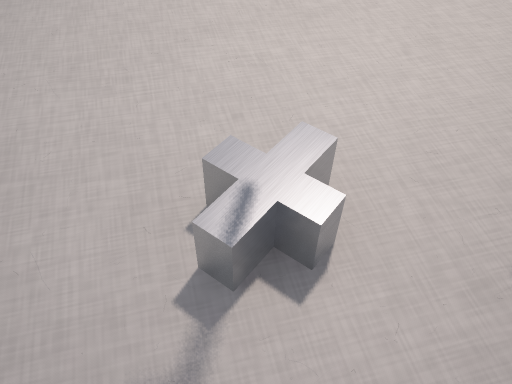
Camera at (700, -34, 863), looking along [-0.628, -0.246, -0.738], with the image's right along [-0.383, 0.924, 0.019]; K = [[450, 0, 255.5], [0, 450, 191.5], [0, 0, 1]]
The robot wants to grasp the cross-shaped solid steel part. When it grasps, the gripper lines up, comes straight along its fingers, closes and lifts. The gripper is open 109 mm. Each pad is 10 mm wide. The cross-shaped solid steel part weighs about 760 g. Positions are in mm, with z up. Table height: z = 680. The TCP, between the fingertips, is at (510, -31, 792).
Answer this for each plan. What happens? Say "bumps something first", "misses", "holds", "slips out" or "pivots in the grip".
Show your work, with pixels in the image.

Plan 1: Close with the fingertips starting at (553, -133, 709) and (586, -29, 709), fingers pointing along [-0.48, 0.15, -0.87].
Open fingertips: (182, 142) and (368, 259)
Their height above the table: 29 mm
Way in: clear.
The fingers overlap it by 9 mm from their tips.
Width at the pads: 66 mm
Once gripped, the pads press on it head-on.
Weight: about 760 g
Center of mass: (270, 200)
The pads can hold that.
Answer: holds
